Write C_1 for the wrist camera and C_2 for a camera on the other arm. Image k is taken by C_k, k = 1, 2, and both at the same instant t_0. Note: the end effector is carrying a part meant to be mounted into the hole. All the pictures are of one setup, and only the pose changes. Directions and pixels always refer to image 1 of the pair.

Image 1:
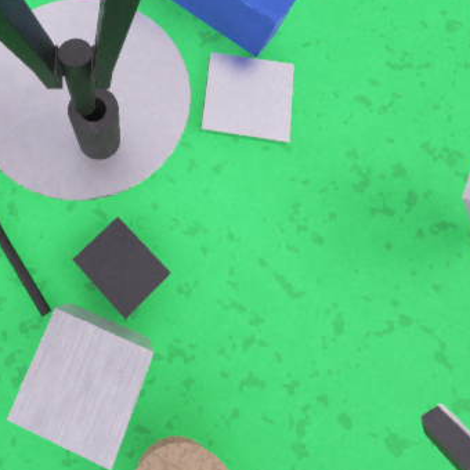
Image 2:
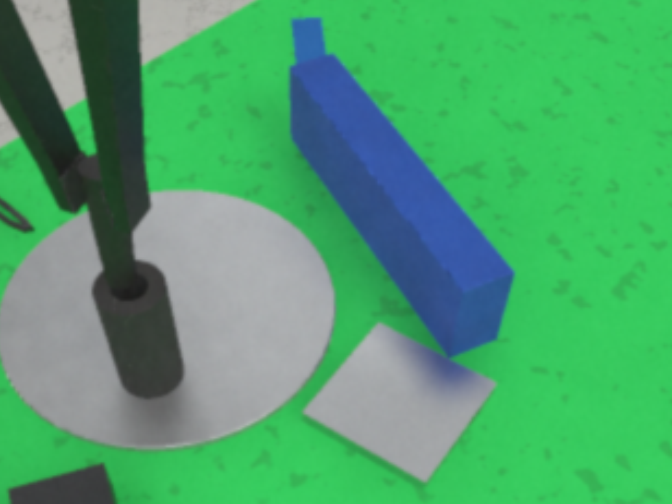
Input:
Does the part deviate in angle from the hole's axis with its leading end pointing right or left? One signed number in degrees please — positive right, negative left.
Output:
-2
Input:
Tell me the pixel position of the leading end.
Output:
[84, 105]
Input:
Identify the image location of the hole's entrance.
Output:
[93, 109]

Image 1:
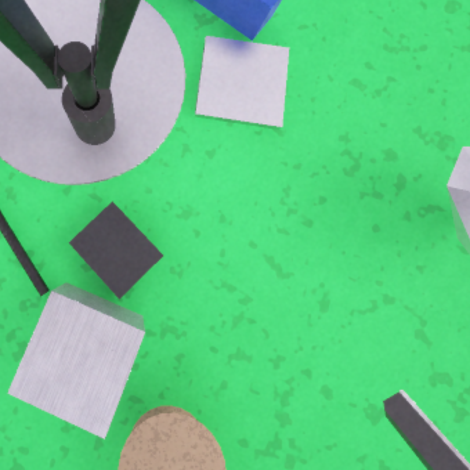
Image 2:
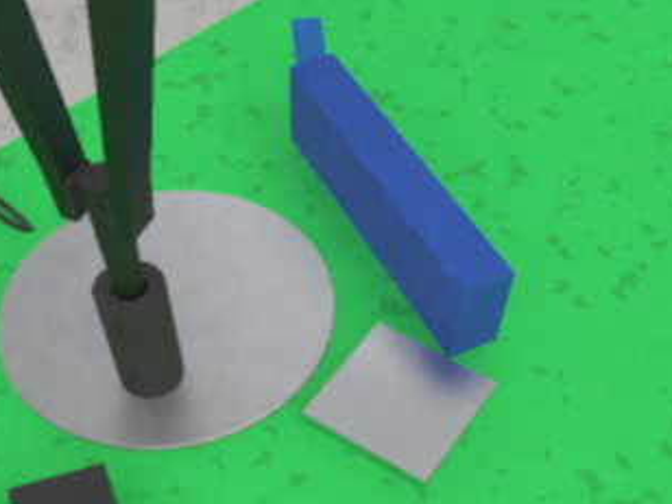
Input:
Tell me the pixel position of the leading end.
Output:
[86, 97]
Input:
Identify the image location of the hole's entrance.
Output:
[86, 98]

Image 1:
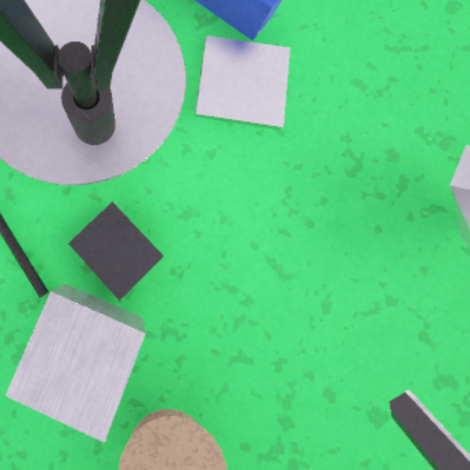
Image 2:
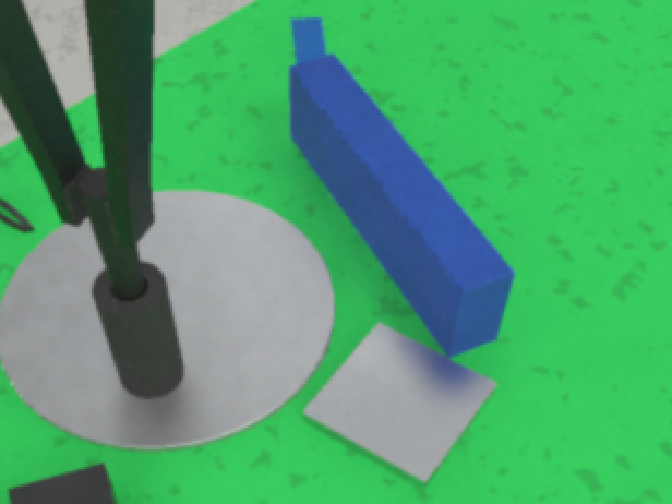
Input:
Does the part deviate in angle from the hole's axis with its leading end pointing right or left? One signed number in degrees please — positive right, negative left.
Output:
0
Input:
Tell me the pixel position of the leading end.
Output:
[86, 97]
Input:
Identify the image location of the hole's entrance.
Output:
[86, 97]
